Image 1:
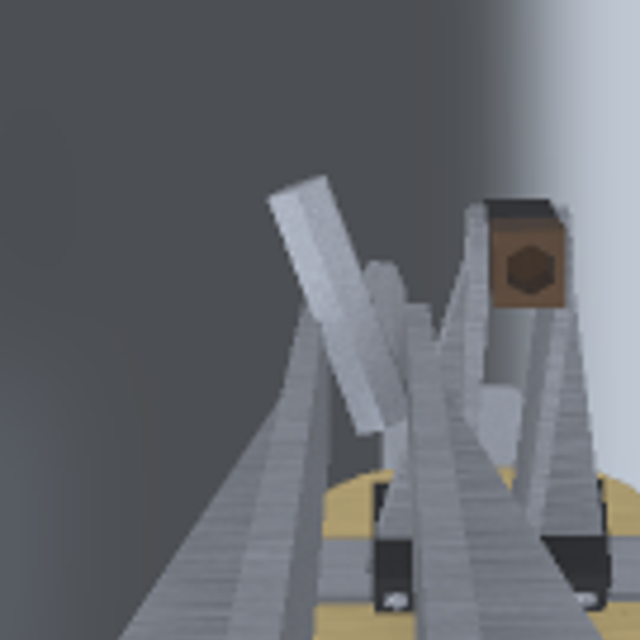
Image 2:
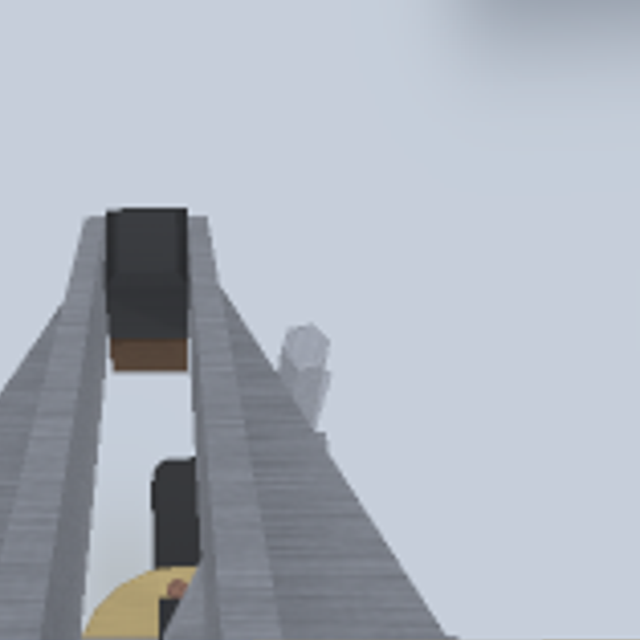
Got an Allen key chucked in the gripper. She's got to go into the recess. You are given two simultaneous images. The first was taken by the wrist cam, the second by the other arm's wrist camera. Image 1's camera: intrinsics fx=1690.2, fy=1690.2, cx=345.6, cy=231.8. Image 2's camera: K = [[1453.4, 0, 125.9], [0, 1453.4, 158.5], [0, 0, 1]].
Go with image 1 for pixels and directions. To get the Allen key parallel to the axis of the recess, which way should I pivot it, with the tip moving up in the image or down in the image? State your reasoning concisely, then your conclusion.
Tip at (380, 283)
50 mm back along its center line: (375, 367)
If it were straight, that would be at (379, 397)
The difference has a component of 29.7 px up in the image
At about 9.43 px/mm, that's 29.7 / 9.43 = 3.1 mm
Its tail end leans asin(3.1 / 50) = 4° that way, so its tip points down in the image
Answer: up
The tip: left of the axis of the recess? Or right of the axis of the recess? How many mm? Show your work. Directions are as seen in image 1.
Tip at (380, 283), recess at (530, 270)
Gap along the axis ≈ 0.3 mm
Pushed straight in, it lands at (380, 282)
Its miss has a component of 150.3 px left
Scale that way ≈ 7.65 px/mm
Offset = 150.3 / 7.65 = 19.6 mm
Answer: 19.6 mm left
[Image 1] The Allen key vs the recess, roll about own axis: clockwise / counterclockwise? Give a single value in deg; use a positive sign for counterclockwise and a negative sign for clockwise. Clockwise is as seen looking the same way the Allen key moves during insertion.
20
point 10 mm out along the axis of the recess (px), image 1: (537, 288)
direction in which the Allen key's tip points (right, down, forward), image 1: [0.03, -0.14, 0.99]
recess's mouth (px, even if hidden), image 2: (149, 336)
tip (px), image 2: (305, 345)
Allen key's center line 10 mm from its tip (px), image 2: (300, 374)
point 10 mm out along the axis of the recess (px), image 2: (150, 370)
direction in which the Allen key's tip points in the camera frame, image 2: [-0.04, -0.49, -0.87]
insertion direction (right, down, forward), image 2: [-0.03, -0.55, -0.84]
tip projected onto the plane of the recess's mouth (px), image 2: (305, 344)
